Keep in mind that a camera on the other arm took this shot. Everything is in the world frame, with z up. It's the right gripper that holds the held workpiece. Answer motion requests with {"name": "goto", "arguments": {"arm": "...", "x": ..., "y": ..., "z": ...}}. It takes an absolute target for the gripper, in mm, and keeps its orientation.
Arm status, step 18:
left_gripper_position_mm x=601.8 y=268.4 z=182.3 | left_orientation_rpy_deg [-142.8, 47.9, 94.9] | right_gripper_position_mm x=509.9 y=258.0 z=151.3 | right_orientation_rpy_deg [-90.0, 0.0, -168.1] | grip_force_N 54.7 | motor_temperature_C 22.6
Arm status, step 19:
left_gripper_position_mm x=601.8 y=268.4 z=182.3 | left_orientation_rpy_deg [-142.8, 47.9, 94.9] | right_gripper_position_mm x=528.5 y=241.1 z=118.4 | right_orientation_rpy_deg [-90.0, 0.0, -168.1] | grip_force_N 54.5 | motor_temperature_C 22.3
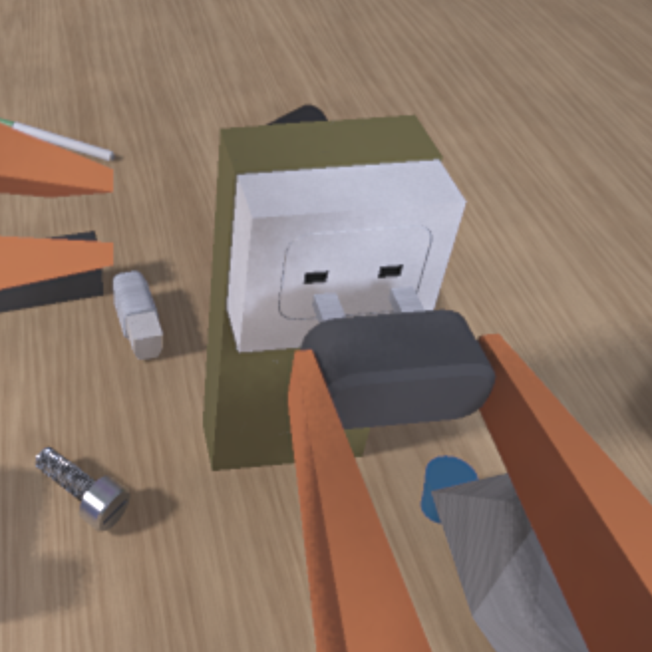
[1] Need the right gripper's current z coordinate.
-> 118.4 mm

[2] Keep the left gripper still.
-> {"name": "goto", "arguments": {"arm": "left", "x": 601.8, "y": 268.4, "z": 182.3}}
